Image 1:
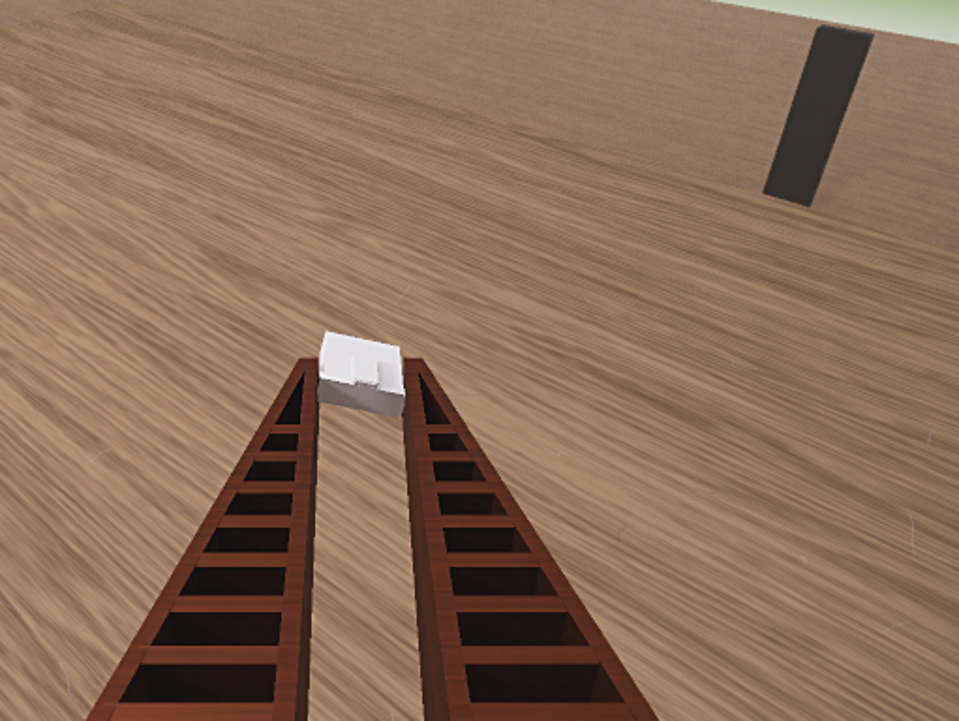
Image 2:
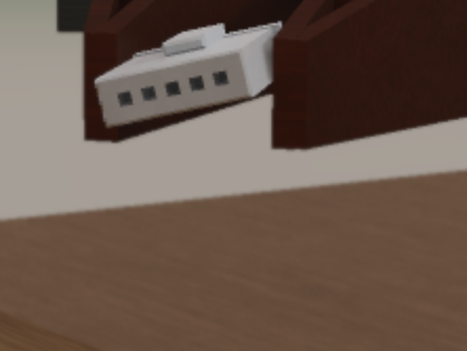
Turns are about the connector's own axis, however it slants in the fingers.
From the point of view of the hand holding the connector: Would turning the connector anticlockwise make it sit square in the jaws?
yes
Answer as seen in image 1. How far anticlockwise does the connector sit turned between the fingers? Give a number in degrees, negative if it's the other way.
-14
